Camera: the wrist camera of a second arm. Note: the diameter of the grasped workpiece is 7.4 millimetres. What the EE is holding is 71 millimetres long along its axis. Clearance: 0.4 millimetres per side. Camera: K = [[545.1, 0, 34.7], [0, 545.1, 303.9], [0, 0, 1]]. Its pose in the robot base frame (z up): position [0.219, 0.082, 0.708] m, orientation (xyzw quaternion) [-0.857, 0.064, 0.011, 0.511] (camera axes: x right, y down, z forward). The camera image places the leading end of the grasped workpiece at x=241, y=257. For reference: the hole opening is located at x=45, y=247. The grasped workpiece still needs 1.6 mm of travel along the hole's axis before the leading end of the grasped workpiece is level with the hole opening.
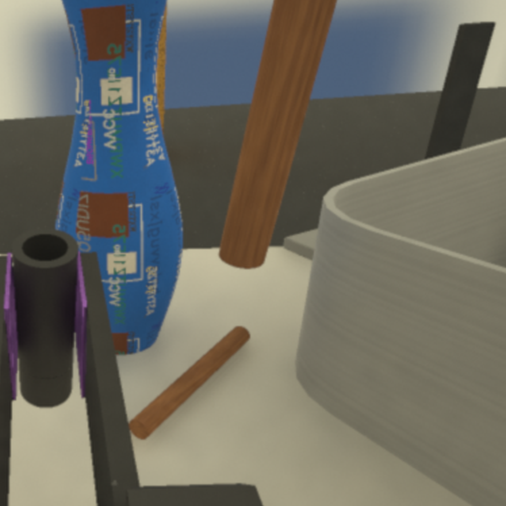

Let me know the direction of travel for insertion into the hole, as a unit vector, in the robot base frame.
[-0.04, 0.24, -0.97]
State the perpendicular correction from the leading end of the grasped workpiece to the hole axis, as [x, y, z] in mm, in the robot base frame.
[-31.7, 9.0, 3.5]
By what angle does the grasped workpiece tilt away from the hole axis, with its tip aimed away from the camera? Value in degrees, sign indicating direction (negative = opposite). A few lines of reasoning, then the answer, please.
If it were straight, the grasped workpiece would be seen about 55° from end-on
It's seen about 61° from end-on
Its rear end leans 61 - 55 = 6° further from the camera, so its tip points nearer to the camera
So: -6
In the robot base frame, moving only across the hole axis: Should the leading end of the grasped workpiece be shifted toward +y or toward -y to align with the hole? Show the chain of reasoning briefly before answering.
Move to the right ≈ -33.1 mm, along [0.94, -0.31, -0.12]
Move further from the camera ≈ -1.5 mm, along [0.33, 0.92, 0.21]
y: -33.1 × -0.31 + -1.5 × 0.92 = 8.9 mm
So: +y
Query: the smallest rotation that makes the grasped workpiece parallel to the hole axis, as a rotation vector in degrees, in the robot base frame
[6, -1, 0]
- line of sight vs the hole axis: 54°
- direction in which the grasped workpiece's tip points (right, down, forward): [0.01, 0.81, 0.59]
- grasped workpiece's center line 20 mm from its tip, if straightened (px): x=274, y=144
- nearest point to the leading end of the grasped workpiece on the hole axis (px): x=45, y=239
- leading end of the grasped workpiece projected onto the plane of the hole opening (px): x=239, y=264
